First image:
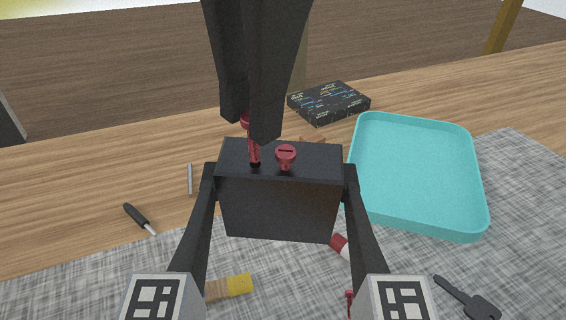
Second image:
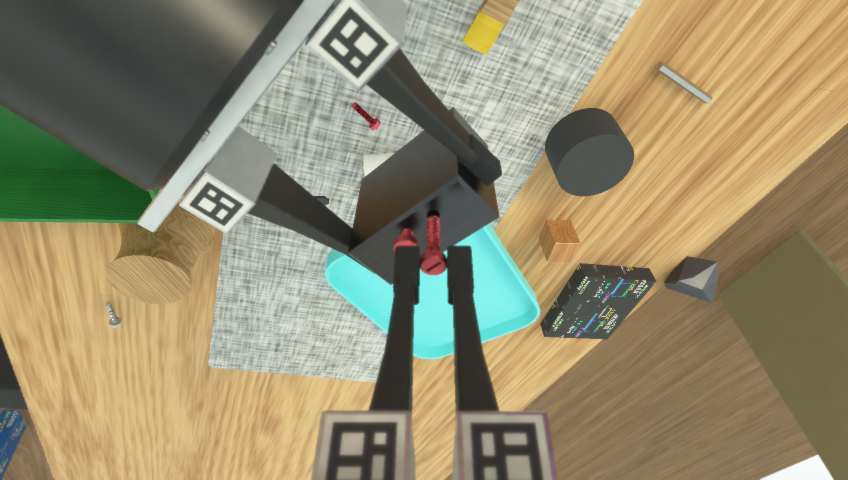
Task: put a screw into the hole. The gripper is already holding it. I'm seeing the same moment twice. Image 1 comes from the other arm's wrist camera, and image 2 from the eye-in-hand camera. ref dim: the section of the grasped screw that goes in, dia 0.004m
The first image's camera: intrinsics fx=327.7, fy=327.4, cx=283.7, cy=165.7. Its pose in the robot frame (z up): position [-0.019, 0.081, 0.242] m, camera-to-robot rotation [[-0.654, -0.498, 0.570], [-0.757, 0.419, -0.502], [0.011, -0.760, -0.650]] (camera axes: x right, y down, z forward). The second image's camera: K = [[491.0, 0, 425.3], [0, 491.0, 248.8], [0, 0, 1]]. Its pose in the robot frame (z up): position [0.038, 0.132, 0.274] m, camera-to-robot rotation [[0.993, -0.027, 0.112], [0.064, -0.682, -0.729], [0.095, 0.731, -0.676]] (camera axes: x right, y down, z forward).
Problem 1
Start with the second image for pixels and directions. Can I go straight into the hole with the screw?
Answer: Yes. It's lined up and straight, so push it straight in.
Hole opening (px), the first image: (255, 164)
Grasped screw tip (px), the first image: (254, 159)
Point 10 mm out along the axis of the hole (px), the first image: (253, 145)
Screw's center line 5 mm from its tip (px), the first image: (254, 149)
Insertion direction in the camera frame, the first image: [-0.02, 0.66, 0.75]
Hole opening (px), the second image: (433, 215)
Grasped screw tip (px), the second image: (433, 220)
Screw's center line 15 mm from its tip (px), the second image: (433, 253)
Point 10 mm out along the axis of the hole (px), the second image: (433, 235)
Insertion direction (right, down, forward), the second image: [0.01, -0.67, 0.74]
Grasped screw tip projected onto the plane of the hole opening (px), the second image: (433, 215)
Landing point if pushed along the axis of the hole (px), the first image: (255, 164)
